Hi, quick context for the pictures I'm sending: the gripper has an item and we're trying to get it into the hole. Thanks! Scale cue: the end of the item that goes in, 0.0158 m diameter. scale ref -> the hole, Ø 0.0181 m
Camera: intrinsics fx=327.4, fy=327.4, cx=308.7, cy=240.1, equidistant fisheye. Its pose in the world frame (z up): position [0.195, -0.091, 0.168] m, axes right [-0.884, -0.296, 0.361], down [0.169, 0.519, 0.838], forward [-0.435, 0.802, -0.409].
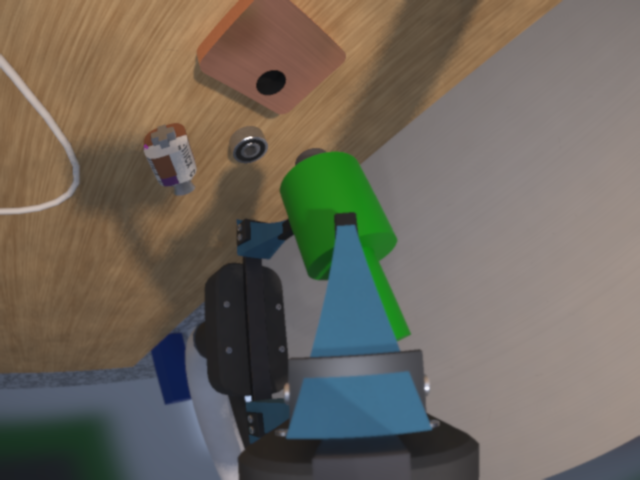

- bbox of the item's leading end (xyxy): [295, 147, 326, 170]
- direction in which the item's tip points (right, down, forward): [-0.31, -0.85, 0.43]
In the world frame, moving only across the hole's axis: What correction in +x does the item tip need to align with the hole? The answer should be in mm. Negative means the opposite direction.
-0.1
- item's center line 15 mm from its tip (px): [322, 184]
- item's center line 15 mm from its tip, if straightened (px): [323, 184]
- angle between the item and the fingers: 17°
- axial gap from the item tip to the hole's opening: 62.8 mm
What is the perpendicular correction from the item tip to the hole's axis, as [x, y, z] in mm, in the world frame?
[-0.1, -0.4, 0.0]
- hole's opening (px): [271, 82]
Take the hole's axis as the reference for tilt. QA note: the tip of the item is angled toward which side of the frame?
Right
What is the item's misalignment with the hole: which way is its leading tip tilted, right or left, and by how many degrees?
Right, 3 degrees
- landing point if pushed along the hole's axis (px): [270, 83]
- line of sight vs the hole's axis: 38°
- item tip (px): [311, 159]
